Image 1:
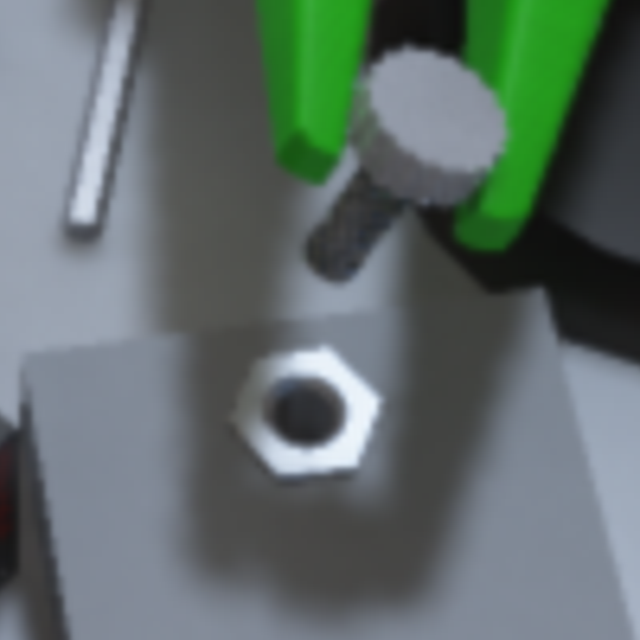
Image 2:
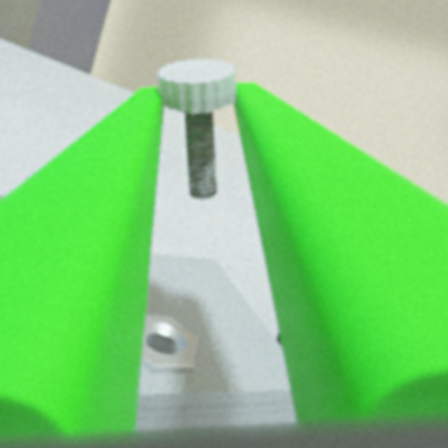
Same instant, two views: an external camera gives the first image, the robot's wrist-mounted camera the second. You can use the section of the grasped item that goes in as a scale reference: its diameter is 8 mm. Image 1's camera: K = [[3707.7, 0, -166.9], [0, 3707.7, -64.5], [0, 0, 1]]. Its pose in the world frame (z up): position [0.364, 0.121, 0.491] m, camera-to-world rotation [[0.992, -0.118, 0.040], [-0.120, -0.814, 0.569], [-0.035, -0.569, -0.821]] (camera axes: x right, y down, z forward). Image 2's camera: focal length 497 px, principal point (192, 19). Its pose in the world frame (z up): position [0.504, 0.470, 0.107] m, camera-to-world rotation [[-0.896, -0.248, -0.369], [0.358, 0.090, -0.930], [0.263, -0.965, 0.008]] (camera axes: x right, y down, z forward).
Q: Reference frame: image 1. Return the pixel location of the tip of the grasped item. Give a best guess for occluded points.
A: (328, 260)
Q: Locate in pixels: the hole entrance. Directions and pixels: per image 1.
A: (305, 411)
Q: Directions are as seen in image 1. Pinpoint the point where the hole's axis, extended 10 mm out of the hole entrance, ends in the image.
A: (310, 377)
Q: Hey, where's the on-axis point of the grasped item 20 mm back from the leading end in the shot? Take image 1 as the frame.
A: (393, 171)
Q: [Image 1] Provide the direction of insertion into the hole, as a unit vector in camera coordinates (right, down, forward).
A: [0.03, 0.57, 0.82]
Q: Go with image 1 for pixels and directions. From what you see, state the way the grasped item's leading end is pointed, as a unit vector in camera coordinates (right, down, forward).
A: [-0.32, 0.63, 0.71]
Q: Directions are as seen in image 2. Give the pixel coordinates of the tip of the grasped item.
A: (203, 193)
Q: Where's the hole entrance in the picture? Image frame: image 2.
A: (163, 338)
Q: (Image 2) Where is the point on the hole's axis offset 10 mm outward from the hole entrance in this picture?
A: (173, 301)
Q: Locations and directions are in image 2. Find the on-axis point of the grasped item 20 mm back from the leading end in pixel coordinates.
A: (199, 120)
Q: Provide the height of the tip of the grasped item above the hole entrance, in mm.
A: 39.8
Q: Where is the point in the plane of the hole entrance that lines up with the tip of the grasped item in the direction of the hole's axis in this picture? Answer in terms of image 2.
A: (162, 341)
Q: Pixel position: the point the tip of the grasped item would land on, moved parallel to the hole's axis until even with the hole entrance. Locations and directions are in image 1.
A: (307, 402)
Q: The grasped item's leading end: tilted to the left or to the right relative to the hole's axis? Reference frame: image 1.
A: Left
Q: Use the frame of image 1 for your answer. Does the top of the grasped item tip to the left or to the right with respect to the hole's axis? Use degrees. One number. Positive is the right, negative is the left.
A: 19
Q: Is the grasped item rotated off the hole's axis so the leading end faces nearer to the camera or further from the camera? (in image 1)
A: Nearer
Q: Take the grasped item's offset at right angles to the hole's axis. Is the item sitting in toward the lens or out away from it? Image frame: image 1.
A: out
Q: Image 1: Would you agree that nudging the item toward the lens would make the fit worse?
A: No
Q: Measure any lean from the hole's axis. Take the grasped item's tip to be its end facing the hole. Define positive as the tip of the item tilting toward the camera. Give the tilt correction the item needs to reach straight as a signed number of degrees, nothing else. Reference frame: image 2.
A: 14
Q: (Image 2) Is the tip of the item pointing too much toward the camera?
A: No
